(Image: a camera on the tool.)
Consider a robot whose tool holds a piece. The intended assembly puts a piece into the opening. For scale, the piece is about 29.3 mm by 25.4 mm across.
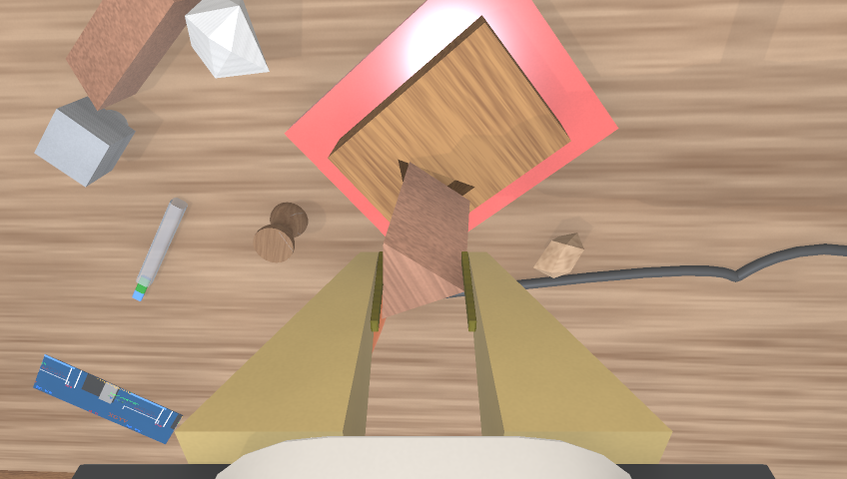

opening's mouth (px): (428, 193)
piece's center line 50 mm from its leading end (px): (414, 266)
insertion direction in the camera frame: [0.06, -0.50, 0.87]
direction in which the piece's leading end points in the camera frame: [0.10, -0.52, 0.85]
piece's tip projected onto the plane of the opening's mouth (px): (429, 193)
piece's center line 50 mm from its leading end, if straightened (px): (421, 261)

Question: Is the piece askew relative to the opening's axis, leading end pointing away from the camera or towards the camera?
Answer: towards

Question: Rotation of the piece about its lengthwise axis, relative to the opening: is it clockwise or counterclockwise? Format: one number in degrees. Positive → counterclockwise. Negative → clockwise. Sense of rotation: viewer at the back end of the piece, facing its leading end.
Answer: -14

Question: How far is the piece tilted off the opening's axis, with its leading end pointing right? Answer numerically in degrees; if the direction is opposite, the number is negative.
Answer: 2
